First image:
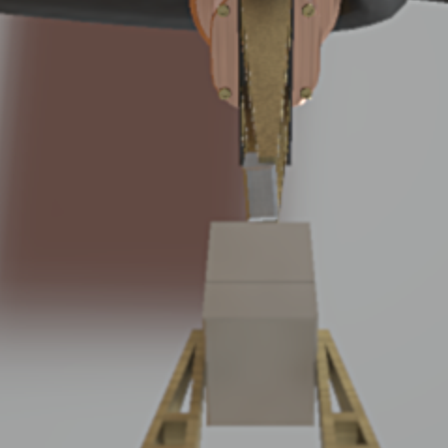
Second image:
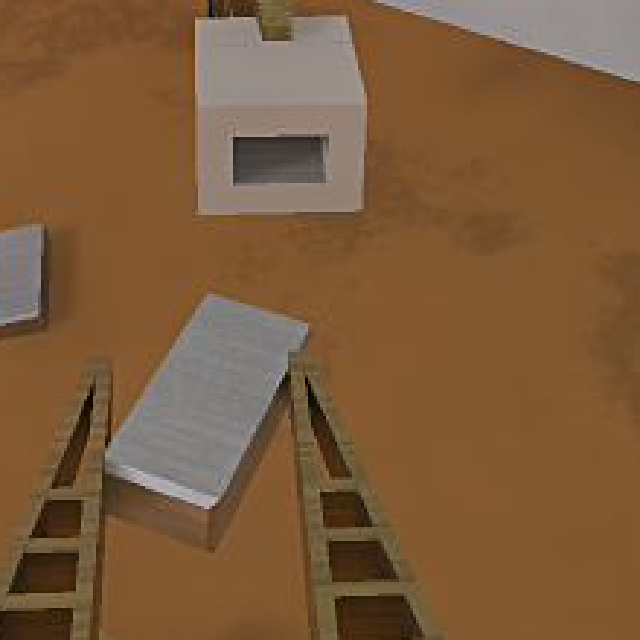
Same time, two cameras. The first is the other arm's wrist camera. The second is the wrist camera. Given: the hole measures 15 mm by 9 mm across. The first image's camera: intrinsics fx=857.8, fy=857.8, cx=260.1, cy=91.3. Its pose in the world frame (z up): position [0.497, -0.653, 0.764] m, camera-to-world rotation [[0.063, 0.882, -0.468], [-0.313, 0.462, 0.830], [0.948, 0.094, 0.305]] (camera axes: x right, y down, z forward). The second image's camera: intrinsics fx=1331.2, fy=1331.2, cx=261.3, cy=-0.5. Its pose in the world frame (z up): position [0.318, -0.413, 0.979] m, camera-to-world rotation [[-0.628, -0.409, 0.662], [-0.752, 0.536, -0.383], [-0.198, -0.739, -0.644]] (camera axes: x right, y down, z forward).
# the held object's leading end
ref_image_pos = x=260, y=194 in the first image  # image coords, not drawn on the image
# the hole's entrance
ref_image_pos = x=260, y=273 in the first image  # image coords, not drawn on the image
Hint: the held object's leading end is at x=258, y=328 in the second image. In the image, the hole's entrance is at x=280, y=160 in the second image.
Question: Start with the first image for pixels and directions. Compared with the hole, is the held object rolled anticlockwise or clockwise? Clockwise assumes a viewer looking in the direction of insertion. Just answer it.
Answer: Clockwise
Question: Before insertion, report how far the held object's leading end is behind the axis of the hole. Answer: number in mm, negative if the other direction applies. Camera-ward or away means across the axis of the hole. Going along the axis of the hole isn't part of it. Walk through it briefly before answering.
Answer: The first image: tip at x=260, y=194, hole at x=260, y=273
The second image: tip at x=258, y=328, hole at x=280, y=160
Let g be the gap along the axis, d the offset away from the first image's camera, and s the offset to the right in the first image
s ≈ 0.1 mm
In the first image it looks 20.2 mm out along the axis: 0.62 g - 0.79 d = 20.2
In the second image it looks -5.4 mm across the axis (right is positive): -0.99 d + 0.11 s = -5.4
Solving: g = 39.5 mm, d = 5.5 mm
Final answer: 5.5
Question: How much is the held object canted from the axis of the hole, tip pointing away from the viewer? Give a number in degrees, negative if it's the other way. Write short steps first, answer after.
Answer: Tip at x=260, y=194
30 mm back along its center line: x=262, y=177
If it were straight, that would be at x=260, y=137
The difference has a component of 35.4 px away from the viewer
At about 2.96 px/mm, that's 35.4 / 2.96 = 12.0 mm
Its rear end leans asin(12.0 / 30) = 24° that way, so its tip points toward the viewer
Final answer: -24
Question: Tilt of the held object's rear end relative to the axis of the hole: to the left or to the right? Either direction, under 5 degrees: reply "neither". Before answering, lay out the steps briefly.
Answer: Tip at x=260, y=194
30 mm back along its center line: x=262, y=177
If it were straight, that would be at x=260, y=137
The difference has a component of 1.3 px to the right
At about 3.42 px/mm, that's 1.3 / 3.42 = 0.4 mm
Its rear end leans asin(0.4 / 30) = 1° that way, so its tip points to the left
Final answer: neither
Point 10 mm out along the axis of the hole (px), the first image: x=260, y=245
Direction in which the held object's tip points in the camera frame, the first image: [-0.01, 0.05, -1.00]
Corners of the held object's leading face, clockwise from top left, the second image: x=216, y=295, x=305, y=323, x=301, y=361, x=213, y=333
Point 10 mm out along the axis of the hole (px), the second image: x=284, y=196
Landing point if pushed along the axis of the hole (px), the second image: x=246, y=160
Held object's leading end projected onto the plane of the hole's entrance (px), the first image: x=260, y=294
